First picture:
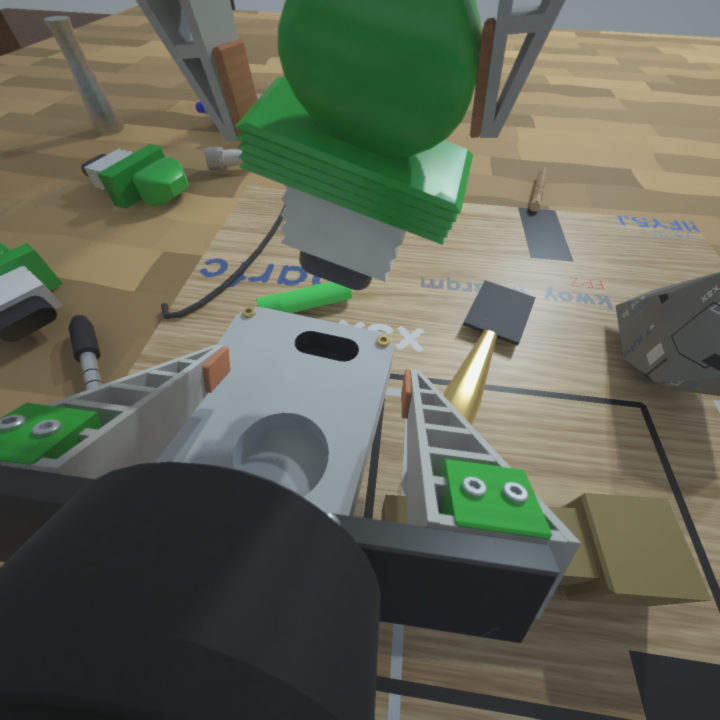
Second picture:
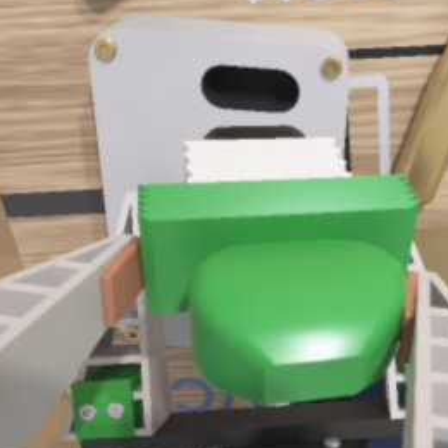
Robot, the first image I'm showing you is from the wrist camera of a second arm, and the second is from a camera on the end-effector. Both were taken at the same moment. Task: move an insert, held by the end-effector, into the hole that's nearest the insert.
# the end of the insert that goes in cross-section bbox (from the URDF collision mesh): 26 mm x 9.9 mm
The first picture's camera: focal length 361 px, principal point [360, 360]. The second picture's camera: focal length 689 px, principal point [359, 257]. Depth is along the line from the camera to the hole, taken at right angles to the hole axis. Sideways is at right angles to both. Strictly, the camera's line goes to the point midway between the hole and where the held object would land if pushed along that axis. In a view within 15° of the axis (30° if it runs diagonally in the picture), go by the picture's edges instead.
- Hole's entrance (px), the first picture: [326, 345]
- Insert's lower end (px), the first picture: [335, 272]
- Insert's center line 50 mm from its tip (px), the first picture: [367, 128]
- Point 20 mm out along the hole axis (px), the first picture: [323, 314]
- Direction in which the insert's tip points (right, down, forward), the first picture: [-0.21, 0.45, 0.87]
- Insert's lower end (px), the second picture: [254, 143]
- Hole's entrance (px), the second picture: [250, 89]
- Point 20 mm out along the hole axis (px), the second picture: [242, 111]
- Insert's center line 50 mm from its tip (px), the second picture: [286, 267]
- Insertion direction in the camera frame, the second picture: [-0.02, -0.51, 0.86]
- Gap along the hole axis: 42.7 mm
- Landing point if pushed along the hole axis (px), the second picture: [269, 91]
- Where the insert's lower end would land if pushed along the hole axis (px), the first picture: [338, 348]
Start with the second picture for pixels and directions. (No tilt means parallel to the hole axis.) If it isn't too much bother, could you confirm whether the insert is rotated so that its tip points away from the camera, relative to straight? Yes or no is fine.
No
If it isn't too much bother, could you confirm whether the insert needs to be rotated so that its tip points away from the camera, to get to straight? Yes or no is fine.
Yes
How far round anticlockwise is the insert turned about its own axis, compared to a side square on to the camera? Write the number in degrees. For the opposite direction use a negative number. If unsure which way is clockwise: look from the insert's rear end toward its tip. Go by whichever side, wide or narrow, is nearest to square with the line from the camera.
-13
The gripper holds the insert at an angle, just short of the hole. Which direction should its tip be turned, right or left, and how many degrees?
Right, 15 degrees
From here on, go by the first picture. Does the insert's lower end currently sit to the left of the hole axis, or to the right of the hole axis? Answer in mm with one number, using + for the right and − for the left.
5.4
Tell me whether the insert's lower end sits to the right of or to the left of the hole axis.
Right
